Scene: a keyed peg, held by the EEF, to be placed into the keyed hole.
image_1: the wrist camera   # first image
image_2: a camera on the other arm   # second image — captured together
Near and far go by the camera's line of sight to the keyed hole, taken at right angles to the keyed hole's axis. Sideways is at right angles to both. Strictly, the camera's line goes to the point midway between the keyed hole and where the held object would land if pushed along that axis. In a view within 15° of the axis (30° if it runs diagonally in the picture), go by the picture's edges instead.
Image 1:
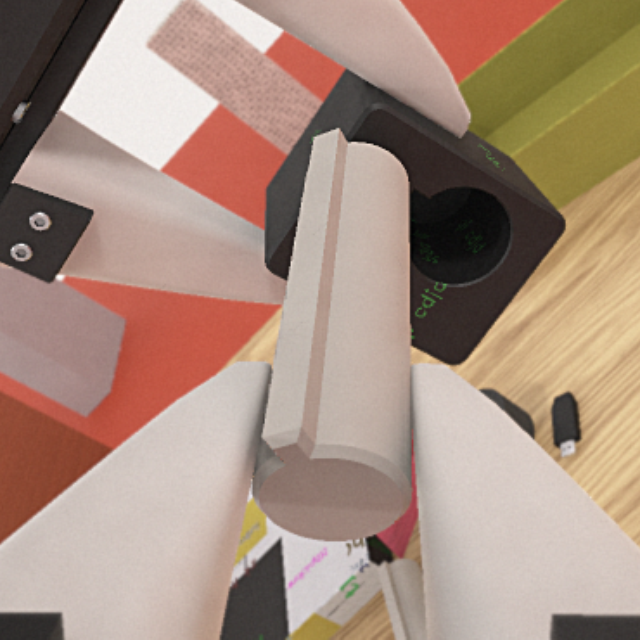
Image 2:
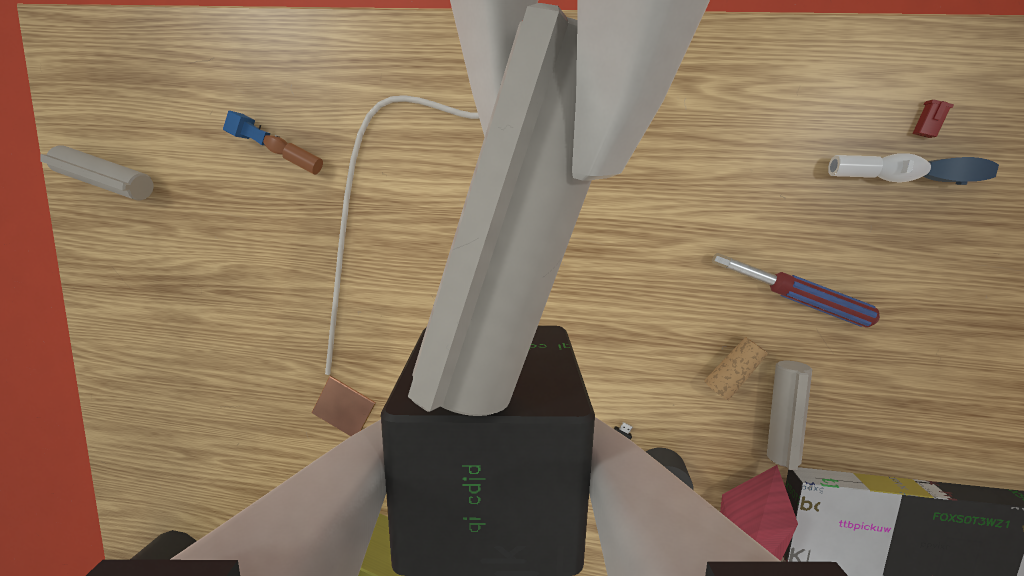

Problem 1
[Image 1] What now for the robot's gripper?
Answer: Swing the keyed peg's back end 14.1 degrees to the right and 10.8 degrees nearer to the camera, pivoting on its tip. Turn it 30.5 degrees anticlockwise, as seen from its back end. Shift the keyed peg 0.0157 m to the right and 0.0239 m further from the camera. Then slide it straight in.
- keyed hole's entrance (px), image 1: (459, 237)
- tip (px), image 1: (357, 181)
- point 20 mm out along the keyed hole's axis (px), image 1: (482, 279)
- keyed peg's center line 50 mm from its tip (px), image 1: (342, 367)
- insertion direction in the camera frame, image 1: [-0.15, -0.32, 0.94]
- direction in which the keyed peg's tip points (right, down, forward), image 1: [0.01, -0.56, 0.83]
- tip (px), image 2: (460, 389)
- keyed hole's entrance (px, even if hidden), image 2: (471, 349)
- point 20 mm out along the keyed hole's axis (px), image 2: (470, 281)
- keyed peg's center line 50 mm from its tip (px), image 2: (536, 165)
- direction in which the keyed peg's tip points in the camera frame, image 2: [-0.32, 0.92, 0.24]
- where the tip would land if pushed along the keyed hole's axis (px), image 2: (460, 402)
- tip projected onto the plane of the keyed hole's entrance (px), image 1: (355, 176)
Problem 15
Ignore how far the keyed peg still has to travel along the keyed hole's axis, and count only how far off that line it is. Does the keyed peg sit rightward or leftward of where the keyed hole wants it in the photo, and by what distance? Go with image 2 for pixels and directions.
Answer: Leftward, 2.8 mm
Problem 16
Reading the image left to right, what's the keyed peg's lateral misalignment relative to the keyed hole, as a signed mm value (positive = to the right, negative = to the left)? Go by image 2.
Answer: -2.8 mm
